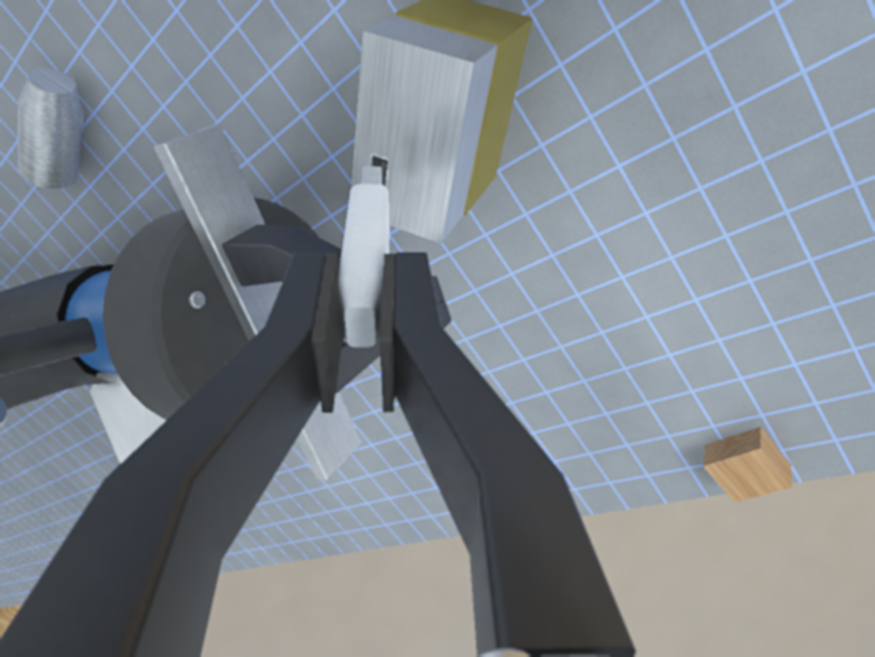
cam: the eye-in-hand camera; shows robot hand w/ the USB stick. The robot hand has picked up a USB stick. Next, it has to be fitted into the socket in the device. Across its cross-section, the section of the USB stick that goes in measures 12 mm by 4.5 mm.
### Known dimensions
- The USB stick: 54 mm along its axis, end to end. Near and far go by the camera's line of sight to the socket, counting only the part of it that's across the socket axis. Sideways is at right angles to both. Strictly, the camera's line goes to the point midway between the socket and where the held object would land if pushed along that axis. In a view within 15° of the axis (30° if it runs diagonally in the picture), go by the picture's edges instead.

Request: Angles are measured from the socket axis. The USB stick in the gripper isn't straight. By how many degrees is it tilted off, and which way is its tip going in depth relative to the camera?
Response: 15°, tip away from the camera
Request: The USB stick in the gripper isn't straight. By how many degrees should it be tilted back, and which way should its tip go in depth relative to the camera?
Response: 15°, tip toward the camera
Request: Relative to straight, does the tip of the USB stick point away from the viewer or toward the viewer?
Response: away
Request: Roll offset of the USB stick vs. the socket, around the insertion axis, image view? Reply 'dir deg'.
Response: ccw 7
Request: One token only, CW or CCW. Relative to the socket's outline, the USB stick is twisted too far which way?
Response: CCW
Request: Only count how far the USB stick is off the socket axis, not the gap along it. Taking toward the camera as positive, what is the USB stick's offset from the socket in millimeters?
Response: 6 mm
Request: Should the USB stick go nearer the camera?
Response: No
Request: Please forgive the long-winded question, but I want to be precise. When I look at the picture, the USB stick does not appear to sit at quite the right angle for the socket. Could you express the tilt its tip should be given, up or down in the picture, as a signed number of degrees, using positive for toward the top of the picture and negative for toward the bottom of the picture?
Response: -19°
